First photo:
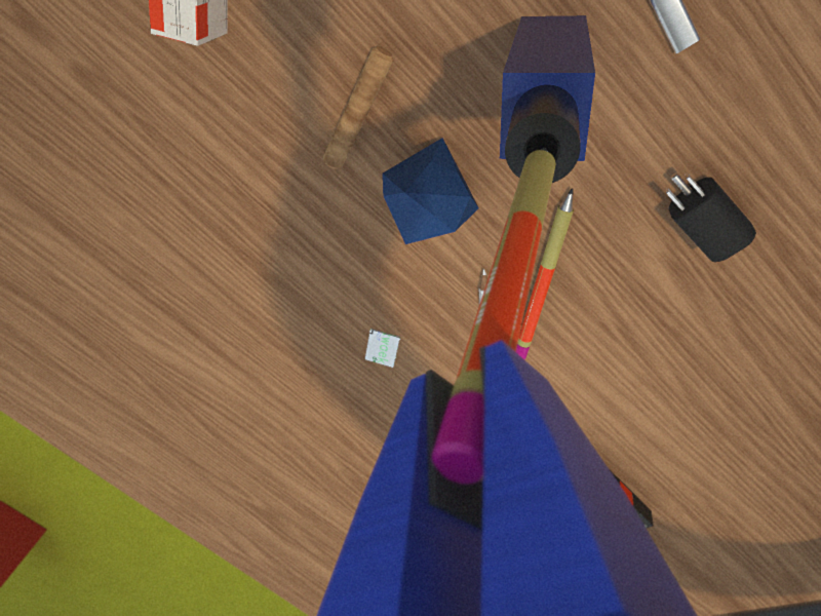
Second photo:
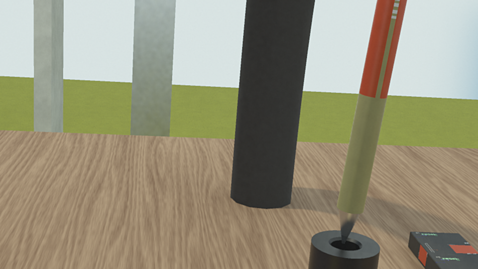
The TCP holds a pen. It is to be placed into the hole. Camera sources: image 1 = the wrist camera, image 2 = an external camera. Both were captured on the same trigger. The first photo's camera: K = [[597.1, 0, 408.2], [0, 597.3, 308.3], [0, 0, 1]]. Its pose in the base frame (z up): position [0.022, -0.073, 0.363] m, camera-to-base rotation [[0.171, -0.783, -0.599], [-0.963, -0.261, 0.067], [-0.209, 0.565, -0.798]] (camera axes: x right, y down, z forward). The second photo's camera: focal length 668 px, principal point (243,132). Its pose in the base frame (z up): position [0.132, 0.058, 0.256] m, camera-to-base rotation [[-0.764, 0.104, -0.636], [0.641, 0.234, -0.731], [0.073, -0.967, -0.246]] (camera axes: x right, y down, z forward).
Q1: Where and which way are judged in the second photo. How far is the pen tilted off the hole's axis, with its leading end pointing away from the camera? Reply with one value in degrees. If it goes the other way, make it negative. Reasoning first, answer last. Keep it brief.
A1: Leading end at (343,243)
50 mm back along its center line: (369,113)
If it were straight, that would be at (358,111)
The difference has a component of 0.1 px toward the camera
At about 0.57 px/mm, that's 0.1 / 0.57 = 0.2 mm
Its back end leans asin(0.2 / 50) = 0° that way
So: 0
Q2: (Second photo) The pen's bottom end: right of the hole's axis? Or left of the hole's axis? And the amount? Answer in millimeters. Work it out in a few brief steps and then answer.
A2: Leading end at (343,243), hole at (345,243)
Gap along the axis ≈ 0.2 mm
Pushed straight in, it lands at (343,243)
Its miss has a component of 2.4 px left
Scale that way ≈ 2.74 px/mm
Offset = 2.4 / 2.74 = 0.9 mm
So: 0.9 mm left
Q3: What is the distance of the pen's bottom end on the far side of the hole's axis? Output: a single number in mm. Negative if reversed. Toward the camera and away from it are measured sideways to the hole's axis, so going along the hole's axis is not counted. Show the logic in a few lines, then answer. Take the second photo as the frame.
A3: The second photo: leading end at (343,243), hole at (345,243)
The first photo: leading end at (544,148), hole at (542,150)
Let g be the gap along the axis, d the offset away from the second photo's camera, and s the offset to the right in the second photo
s ≈ -0.9 mm
In the second photo it looks 0.1 mm out along the axis: 0.92 g + 0.39 d = 0.1
In the first photo it looks -0.4 mm out along the axis: 0.34 g + 0.84 d + 0.42 s = -0.4
Solving: g = 0.1 mm, d = -0.1 mm
So: -0.1
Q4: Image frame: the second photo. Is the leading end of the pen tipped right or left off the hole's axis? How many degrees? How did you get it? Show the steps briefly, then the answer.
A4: Leading end at (343,243)
50 mm back along its center line: (369,113)
If it were straight, that would be at (358,111)
The difference has a component of 10.6 px right
At about 2.89 px/mm, that's 10.6 / 2.89 = 3.7 mm
Its back end leans asin(3.7 / 50) = 4° that way, so its leading end points left
So: 4° left
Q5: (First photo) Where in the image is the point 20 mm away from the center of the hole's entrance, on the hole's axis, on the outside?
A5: (540,172)
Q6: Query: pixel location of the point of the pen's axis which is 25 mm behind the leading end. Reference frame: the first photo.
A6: (536,178)
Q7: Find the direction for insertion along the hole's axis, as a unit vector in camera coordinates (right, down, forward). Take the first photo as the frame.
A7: [0.21, -0.56, 0.80]
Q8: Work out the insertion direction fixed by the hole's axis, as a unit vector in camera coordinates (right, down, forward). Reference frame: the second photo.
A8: [-0.07, 0.97, 0.25]
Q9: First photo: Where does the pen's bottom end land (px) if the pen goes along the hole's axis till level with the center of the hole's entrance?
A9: (544,148)
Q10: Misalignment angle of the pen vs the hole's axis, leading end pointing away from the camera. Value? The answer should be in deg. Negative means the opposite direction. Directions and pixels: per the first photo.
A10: -2
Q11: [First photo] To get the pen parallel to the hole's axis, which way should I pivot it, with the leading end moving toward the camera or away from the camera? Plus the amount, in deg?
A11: 2° away
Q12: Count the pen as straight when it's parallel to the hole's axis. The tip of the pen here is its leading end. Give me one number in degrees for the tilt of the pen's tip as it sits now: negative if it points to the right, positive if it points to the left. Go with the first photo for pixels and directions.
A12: -4°
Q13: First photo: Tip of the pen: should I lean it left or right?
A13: Left.
